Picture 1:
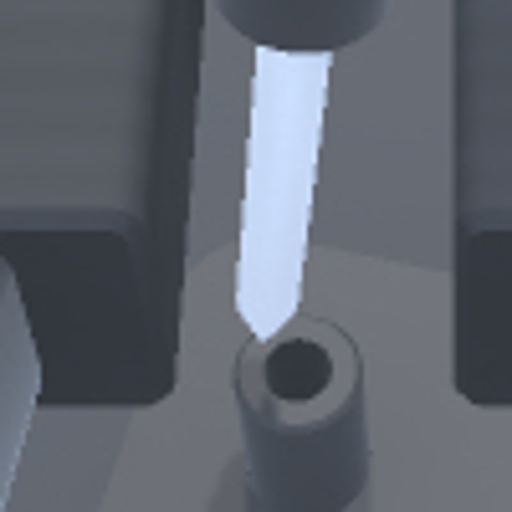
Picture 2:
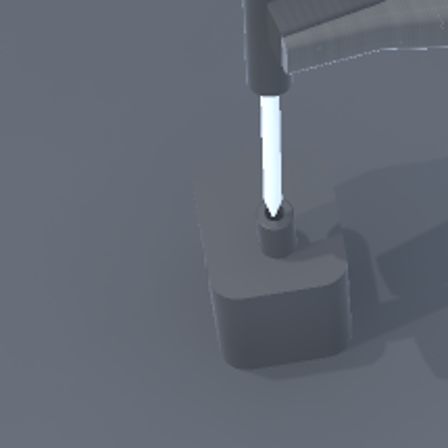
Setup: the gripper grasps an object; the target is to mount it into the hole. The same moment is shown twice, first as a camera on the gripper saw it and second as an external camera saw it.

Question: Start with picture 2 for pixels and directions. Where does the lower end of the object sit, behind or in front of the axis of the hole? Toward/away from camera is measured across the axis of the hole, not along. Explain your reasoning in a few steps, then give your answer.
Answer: Picture 2: leading end at [273, 215], hole at [274, 212]
Picture 1: leading end at [263, 336], hole at [297, 370]
Let g be the gap along the axis, d the offset away from picture 2's camera, and s the offset to the right in picture 2
s ≈ -0.3 mm
In picture 2 it looks -0.7 mm out along the axis: 0.51 g + 0.86 d = -0.7
In picture 1 it looks 2.2 mm out along the axis: 0.47 g - 0.39 d - 0.79 s = 2.2
Solving: g = 2.3 mm, d = -2.2 mm
So: In front
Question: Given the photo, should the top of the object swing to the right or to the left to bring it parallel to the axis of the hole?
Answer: Left
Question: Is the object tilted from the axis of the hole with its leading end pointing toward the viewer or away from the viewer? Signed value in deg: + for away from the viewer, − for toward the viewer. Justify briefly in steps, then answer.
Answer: If it were straight, the object would be seen about 31° from end-on
It's seen about 39° from end-on
Its top leans 39 - 31 = 8° away from the viewer, so its leading end points toward the viewer
So: -8
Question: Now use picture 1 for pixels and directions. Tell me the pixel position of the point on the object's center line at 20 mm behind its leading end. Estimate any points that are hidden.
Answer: [279, 184]
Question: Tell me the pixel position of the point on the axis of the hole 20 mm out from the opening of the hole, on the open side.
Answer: [277, 193]
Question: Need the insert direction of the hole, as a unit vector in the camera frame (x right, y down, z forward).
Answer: [0.01, 0.66, 0.75]
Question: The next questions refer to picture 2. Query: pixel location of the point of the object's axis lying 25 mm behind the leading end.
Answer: [271, 136]
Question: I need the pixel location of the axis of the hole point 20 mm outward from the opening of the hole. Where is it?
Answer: [269, 160]
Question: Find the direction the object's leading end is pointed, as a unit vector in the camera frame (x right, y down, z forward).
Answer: [-0.05, 0.54, 0.84]
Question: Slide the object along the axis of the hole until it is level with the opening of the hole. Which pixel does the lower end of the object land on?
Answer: [274, 221]
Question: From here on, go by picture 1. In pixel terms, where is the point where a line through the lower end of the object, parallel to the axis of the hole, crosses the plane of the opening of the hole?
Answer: [265, 356]
